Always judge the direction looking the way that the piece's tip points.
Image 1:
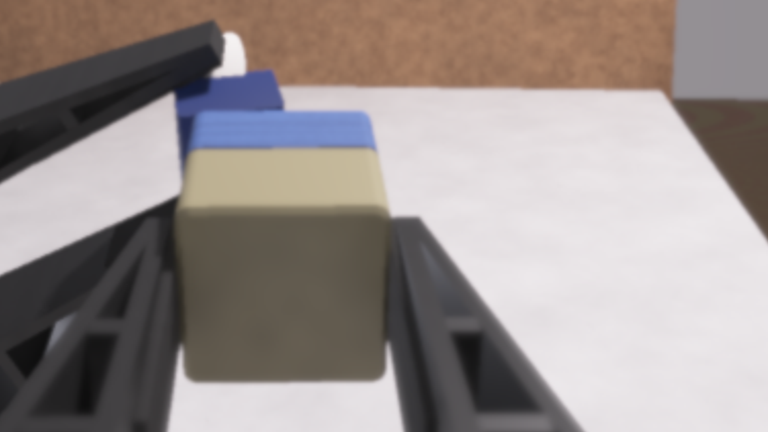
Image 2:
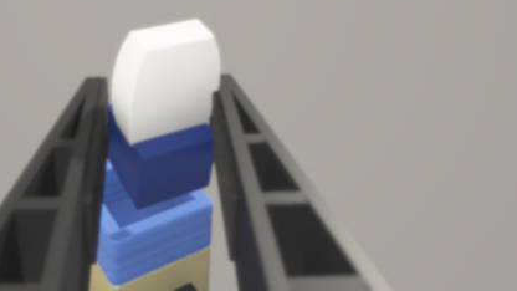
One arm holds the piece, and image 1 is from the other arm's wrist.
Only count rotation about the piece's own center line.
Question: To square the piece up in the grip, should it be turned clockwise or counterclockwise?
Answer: Clockwise
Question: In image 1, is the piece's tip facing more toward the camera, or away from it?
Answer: Toward
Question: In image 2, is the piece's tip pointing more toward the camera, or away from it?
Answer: Away
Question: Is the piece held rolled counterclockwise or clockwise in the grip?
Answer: Counterclockwise
